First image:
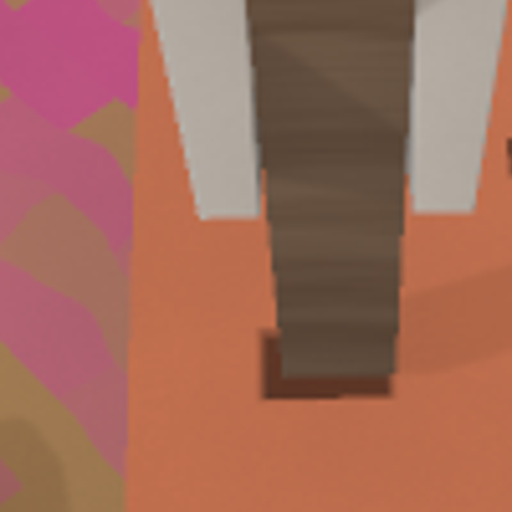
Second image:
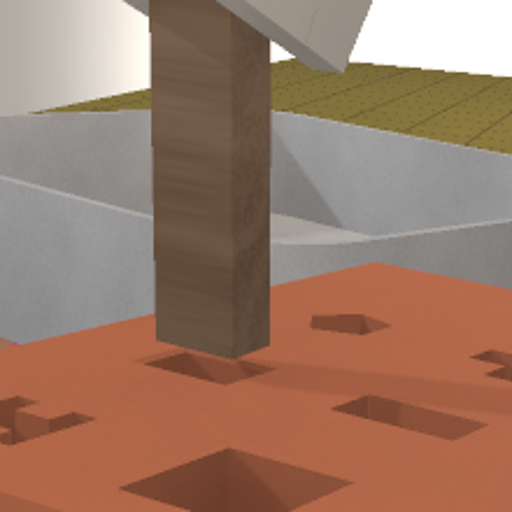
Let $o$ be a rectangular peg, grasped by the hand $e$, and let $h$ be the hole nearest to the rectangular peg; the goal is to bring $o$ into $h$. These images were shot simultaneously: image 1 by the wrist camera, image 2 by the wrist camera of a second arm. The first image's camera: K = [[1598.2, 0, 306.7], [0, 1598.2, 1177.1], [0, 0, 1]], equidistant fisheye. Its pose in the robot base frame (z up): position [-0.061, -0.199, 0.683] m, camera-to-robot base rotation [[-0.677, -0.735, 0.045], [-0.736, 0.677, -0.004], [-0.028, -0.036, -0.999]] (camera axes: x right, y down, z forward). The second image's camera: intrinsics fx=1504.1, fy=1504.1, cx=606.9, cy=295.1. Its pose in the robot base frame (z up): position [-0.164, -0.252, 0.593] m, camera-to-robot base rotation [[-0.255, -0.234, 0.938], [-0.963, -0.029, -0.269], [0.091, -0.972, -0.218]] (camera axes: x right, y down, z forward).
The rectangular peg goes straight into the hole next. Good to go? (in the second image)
Not yet. Tilt the rectangular peg's tail end 2 degrees right and 3 degrees farther from the camera, pivoting on its bottom. Shift the rectangular peg 0.8 mm left and 0.8 mm farther from the camera. Then guide it straight in.
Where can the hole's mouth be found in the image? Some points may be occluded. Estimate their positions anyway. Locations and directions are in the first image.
(327,362)
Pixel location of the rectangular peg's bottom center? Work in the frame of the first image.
(338,348)
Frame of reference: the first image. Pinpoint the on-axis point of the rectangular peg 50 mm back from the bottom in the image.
(330,24)
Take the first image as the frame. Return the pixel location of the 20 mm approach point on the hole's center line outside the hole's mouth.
(323,248)
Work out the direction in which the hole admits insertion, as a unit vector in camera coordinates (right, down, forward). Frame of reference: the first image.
[0.03, 0.04, 1.00]
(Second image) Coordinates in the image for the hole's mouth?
(204,364)
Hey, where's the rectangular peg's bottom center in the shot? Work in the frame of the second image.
(213,342)
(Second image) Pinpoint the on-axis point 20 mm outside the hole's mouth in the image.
(210,185)
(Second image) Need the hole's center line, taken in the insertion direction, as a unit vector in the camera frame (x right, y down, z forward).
[-0.09, 0.97, 0.22]
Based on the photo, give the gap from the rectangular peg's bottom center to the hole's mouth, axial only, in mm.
2.7 mm
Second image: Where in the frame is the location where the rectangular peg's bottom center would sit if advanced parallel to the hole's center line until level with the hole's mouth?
(212,367)
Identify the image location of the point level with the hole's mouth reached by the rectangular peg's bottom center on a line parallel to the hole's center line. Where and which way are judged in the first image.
(338,362)
